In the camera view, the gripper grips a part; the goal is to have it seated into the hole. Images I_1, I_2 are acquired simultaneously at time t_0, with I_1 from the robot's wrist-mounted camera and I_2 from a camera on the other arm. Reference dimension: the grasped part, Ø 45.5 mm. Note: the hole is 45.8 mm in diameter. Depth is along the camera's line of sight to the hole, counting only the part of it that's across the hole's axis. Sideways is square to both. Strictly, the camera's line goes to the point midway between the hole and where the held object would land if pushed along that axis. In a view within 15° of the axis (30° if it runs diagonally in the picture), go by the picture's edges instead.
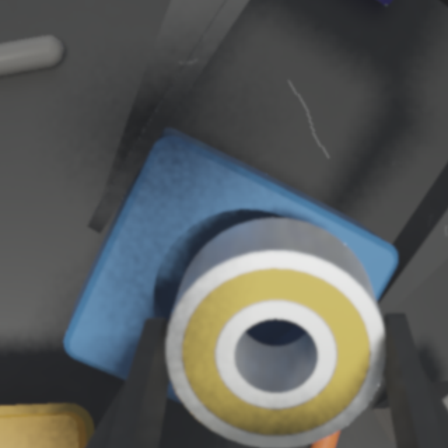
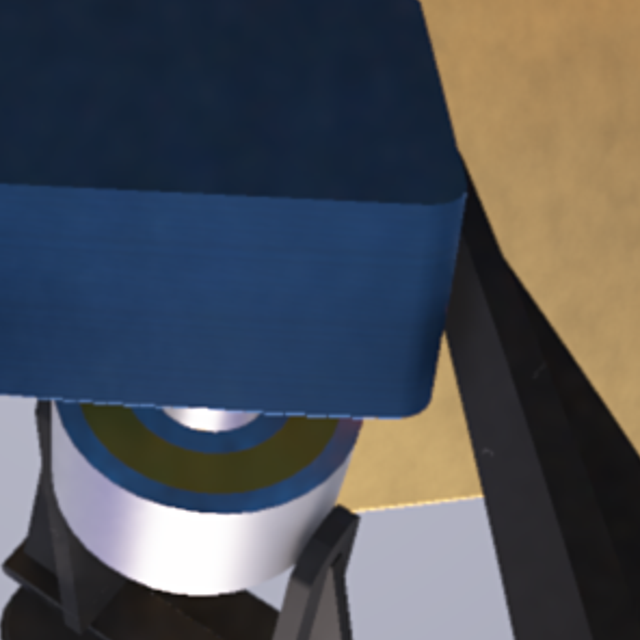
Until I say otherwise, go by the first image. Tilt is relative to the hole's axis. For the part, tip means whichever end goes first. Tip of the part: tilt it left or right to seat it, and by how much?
Left by 11°
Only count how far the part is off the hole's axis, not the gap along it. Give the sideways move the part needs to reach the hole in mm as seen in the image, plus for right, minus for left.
-5.3 mm
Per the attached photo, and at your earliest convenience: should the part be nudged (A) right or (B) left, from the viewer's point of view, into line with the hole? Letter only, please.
B
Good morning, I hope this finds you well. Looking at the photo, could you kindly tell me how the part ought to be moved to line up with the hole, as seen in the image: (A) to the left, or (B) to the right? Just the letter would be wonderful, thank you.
A
